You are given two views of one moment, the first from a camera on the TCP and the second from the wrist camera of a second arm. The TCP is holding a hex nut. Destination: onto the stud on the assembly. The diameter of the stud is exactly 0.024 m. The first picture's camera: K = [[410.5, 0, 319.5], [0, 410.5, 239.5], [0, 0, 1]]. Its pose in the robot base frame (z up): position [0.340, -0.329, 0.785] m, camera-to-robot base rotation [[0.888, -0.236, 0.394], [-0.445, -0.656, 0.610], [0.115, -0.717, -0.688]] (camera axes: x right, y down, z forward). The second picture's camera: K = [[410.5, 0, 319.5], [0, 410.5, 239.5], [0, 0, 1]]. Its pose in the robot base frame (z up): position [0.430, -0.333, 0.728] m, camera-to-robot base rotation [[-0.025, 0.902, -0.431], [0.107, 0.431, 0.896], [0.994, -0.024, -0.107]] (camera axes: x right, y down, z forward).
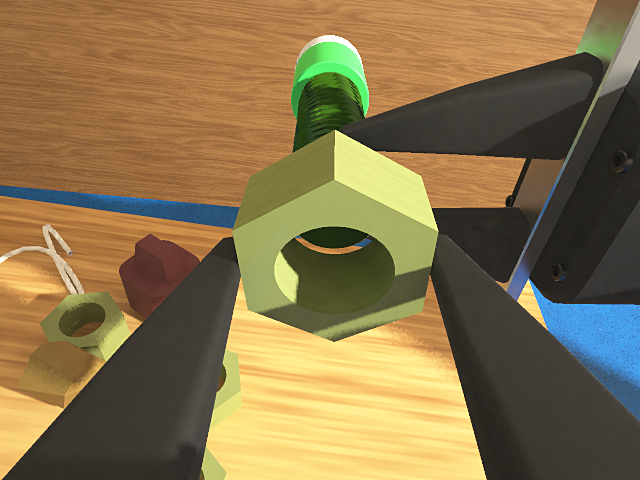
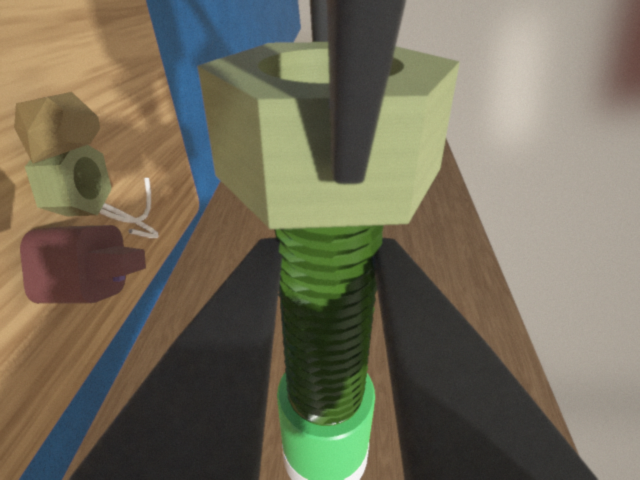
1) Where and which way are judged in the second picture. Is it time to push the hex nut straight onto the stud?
Yes. It's lined up and straight, so push it straight on.
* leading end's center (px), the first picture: x=334, y=215
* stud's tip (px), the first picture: x=334, y=214
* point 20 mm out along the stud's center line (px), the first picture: x=336, y=271
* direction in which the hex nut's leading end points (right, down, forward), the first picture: [0.03, -0.63, 0.78]
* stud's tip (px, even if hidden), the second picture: x=328, y=176
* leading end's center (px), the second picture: x=329, y=173
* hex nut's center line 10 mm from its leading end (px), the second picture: x=330, y=123
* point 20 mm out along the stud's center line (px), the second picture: x=330, y=71
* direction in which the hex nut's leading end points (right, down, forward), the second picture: [0.00, 0.81, 0.58]
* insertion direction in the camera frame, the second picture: [0.00, 0.80, 0.60]
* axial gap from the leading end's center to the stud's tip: 1 mm
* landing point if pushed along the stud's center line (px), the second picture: x=329, y=176
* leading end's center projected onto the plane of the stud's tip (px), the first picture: x=334, y=214
